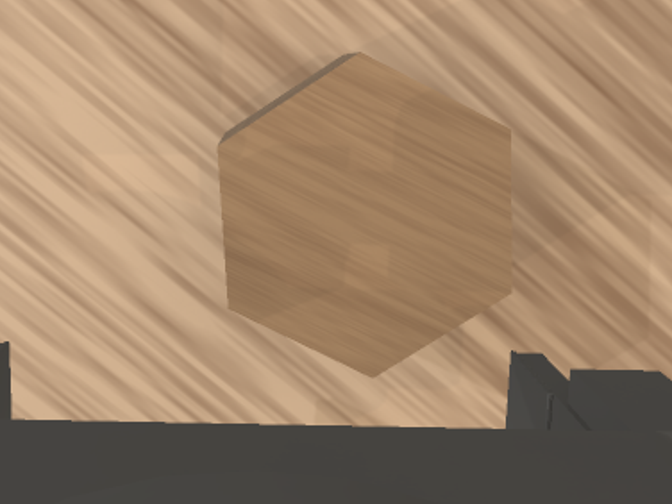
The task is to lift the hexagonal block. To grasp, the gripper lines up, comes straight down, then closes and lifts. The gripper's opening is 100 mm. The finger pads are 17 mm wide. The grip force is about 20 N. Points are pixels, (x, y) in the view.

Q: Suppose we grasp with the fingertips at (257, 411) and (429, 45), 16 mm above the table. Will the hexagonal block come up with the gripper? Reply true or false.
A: true
